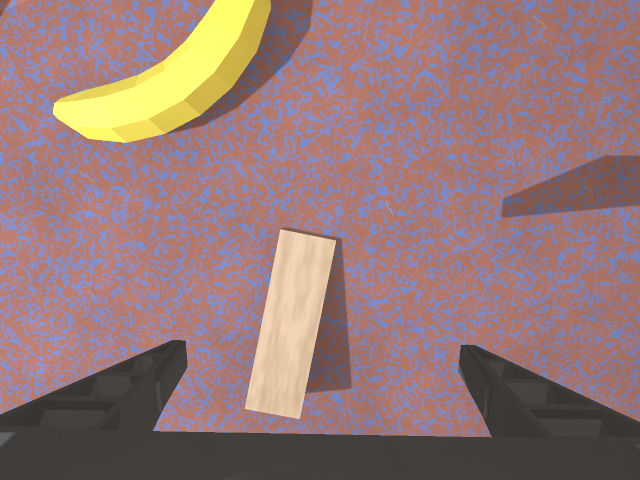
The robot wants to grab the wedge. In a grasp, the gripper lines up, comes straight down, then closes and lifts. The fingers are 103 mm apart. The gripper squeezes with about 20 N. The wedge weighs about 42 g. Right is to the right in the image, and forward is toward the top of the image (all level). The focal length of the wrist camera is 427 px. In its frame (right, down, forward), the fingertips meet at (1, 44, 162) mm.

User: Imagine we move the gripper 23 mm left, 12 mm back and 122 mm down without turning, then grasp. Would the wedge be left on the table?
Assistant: No.

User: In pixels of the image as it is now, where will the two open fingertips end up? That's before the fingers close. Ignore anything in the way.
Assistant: (210, 275) and (366, 277)

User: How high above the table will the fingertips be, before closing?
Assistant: 6 mm
